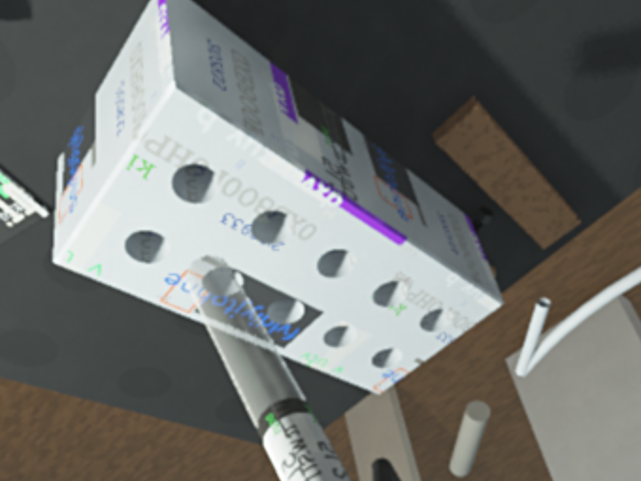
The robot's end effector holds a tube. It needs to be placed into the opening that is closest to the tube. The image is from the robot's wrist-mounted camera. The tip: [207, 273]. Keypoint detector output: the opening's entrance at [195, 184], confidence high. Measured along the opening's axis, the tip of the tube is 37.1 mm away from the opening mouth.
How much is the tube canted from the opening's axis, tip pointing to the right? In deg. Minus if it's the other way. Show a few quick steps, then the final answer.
Tip at [207, 273]
50 mm back along its center line: [278, 407]
If it were straight, that would be at [226, 439]
The difference has a component of 54.1 px to the right
At about 4.66 px/mm, that's 54.1 / 4.66 = 11.6 mm
Its rear end leans asin(11.6 / 50) = 13° that way, so its tip points to the left
So: -13

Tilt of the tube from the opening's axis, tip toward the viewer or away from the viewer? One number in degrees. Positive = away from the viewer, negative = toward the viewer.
9

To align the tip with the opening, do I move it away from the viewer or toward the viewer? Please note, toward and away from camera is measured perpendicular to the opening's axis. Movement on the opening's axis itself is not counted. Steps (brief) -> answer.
Tip at [207, 273], opening at [195, 184]
Gap along the axis ≈ 37.1 mm
Pushed straight in, it lands at [196, 179]
Its miss has a component of 4.5 px toward the viewer
Scale that way ≈ 3.02 px/mm
Offset = 4.5 / 3.02 = 1.5 mm
So: away
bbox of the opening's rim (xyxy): [171, 163, 219, 204]
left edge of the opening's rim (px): [171, 185]
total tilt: 16°
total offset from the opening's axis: 1.6 mm
